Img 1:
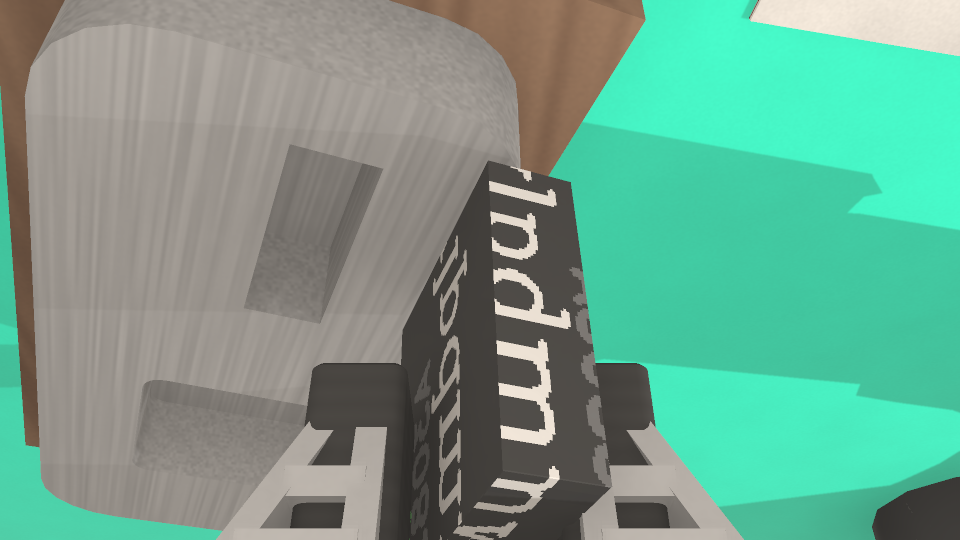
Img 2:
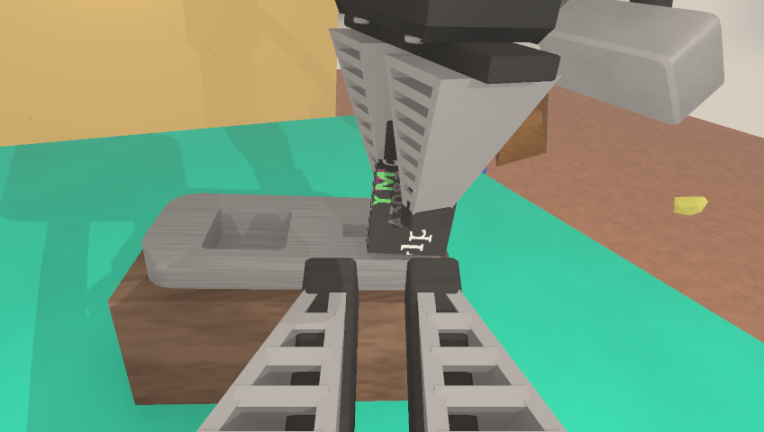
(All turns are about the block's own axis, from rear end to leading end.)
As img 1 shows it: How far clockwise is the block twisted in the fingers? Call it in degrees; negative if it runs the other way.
20.5
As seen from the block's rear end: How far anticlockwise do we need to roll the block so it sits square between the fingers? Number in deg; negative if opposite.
20.5
